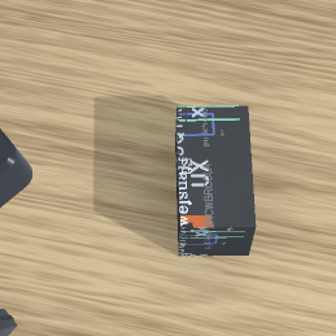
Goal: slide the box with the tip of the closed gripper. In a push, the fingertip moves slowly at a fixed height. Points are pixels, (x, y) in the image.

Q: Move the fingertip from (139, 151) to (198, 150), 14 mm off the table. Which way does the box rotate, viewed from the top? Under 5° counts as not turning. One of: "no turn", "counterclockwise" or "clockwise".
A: clockwise
